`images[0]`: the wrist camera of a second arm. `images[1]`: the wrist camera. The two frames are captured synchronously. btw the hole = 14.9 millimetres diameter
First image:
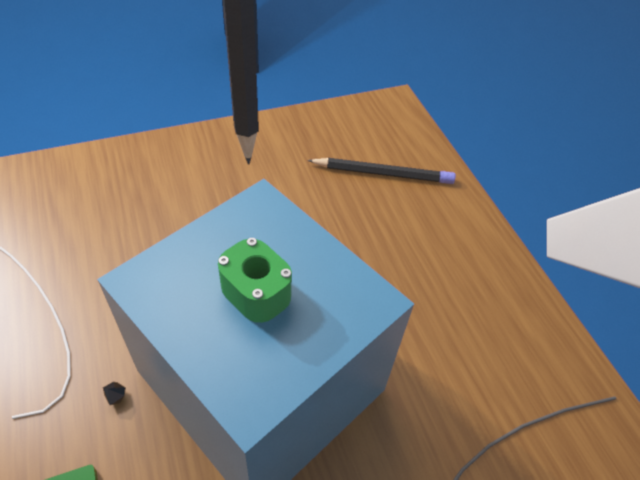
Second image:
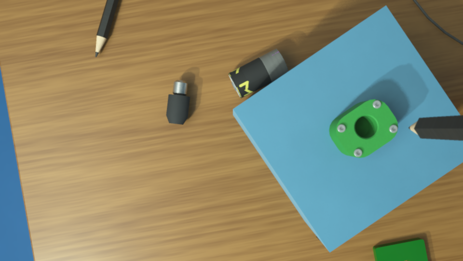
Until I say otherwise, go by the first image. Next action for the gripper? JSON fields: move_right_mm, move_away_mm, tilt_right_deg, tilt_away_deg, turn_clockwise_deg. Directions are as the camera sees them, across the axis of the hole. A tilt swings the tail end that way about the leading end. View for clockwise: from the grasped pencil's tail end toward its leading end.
{"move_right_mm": 1.1, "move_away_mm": 0.1, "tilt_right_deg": 0, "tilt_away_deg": 0, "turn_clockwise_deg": 0}
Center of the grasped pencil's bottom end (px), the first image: (248, 163)
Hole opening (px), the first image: (256, 267)
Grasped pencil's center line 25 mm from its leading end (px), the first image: (245, 117)
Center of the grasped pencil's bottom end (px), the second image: (409, 127)
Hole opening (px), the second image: (366, 126)
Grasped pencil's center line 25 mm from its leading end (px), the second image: (430, 127)
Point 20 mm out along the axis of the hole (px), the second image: (375, 126)
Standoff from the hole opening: 75.4 mm
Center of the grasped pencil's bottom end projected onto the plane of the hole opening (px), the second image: (366, 128)
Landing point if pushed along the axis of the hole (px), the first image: (254, 267)
